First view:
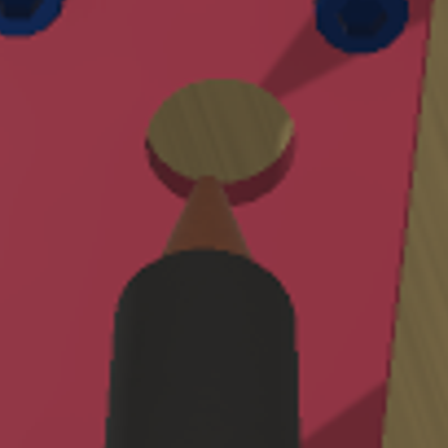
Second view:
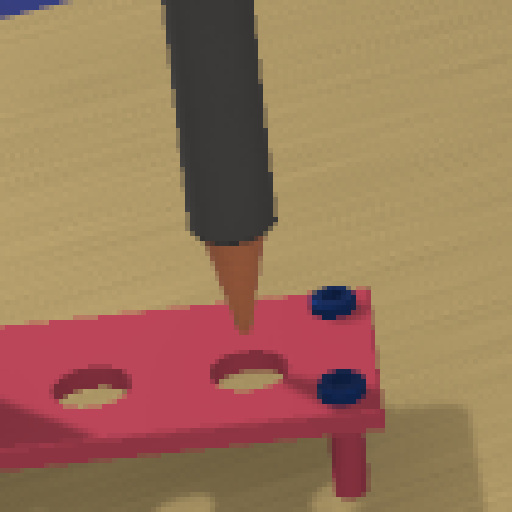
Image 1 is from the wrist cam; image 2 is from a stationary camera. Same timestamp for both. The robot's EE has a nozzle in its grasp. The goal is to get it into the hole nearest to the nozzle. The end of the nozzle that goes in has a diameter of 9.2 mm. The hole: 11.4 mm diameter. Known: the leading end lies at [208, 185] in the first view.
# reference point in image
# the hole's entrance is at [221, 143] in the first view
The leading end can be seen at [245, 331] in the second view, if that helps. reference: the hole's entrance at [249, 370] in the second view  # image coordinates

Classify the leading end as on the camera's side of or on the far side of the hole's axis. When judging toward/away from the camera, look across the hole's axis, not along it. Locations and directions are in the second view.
Far side

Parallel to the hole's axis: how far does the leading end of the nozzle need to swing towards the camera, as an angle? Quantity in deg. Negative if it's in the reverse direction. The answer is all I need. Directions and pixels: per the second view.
-3
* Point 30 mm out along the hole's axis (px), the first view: [239, 403]
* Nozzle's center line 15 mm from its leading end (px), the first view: [205, 312]
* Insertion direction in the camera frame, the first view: [0.01, -0.35, 0.94]
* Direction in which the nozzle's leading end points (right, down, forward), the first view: [0.05, -0.36, 0.93]
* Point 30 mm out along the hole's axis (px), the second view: [228, 177]
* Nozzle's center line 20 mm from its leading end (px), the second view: [230, 200]
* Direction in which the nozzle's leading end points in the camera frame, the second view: [0.07, 0.93, 0.35]
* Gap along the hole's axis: 6 mm
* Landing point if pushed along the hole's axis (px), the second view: [248, 366]
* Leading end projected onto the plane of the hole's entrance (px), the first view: [205, 143]
